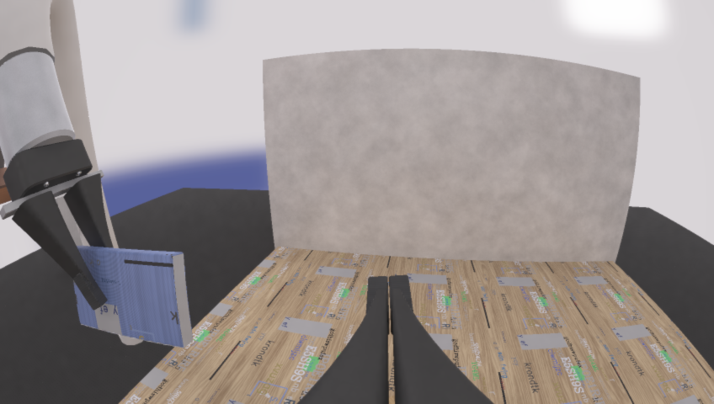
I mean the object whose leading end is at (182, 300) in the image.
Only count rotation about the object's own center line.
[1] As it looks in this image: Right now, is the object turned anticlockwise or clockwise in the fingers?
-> Clockwise
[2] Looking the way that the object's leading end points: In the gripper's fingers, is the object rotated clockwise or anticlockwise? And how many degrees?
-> 18° anticlockwise
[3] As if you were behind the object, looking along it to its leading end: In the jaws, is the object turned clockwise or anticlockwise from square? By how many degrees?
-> 18° anticlockwise
